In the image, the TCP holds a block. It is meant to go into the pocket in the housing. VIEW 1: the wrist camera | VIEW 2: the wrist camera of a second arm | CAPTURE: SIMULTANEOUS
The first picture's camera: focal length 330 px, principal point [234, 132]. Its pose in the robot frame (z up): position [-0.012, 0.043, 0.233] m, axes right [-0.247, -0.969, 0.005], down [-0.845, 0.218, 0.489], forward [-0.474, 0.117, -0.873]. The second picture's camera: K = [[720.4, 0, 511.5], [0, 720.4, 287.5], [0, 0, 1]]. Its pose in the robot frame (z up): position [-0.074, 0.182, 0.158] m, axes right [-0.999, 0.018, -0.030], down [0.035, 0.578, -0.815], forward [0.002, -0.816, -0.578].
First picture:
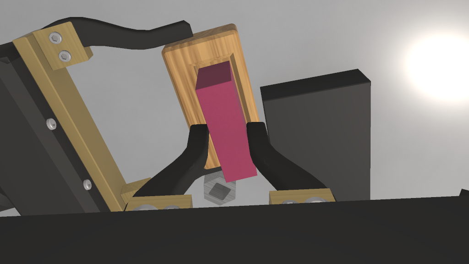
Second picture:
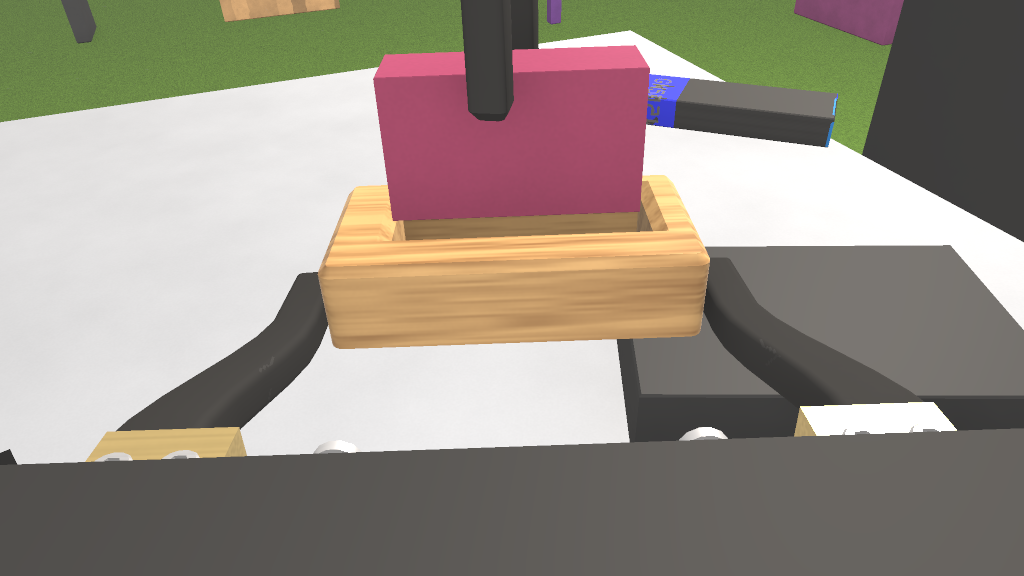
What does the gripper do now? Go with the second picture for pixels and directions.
It's lined up and straight, so guide it straight in.
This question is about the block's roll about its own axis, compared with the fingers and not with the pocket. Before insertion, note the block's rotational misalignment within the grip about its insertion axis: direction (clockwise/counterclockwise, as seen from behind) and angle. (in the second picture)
Counterclockwise, 13°
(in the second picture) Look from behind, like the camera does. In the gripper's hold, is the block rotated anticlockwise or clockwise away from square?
It's rotated anticlockwise by 13 degrees.
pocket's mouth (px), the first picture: [225, 110]
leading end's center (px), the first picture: [227, 109]
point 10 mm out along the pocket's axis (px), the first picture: [225, 119]
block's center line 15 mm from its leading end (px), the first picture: [227, 123]
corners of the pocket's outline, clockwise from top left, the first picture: [193, 67], [229, 57], [253, 147], [221, 154]
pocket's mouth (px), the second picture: [520, 209]
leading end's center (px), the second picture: [515, 199]
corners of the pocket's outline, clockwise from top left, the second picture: [399, 194], [639, 185], [655, 225], [389, 235]
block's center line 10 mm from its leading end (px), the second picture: [513, 149]
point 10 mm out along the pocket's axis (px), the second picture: [519, 158]
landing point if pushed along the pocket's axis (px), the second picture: [515, 206]
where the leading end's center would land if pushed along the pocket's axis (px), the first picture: [226, 107]
